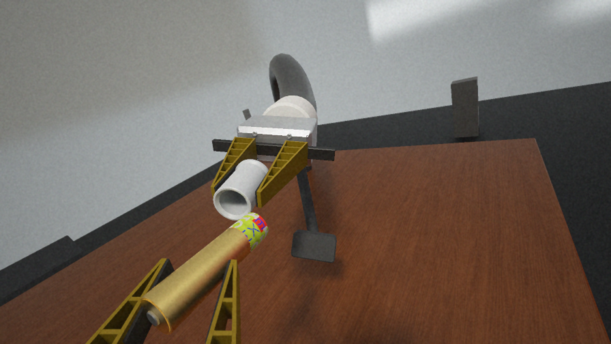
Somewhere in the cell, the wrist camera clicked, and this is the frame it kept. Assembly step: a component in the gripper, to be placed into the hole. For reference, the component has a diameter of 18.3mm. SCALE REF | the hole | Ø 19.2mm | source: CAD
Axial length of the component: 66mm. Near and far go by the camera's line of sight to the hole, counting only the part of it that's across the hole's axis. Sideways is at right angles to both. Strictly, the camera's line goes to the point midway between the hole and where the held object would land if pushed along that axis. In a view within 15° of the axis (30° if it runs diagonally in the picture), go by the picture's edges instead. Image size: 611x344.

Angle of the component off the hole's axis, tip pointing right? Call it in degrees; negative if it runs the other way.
16

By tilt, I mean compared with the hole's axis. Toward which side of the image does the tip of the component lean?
Right

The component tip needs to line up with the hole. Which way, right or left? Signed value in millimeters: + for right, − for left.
-19.5
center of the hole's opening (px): (231, 204)
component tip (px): (256, 225)
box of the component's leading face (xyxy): [244, 212, 268, 238]
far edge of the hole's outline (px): (226, 214)
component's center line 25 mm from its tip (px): (227, 251)
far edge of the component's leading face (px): (250, 233)
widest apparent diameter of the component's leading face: 30 px
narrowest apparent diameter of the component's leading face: 19 px
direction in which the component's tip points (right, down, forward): [0.45, -0.34, 0.82]
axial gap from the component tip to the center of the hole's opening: 7.3 mm
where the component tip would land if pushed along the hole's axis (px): (260, 217)
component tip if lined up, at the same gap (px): (226, 211)
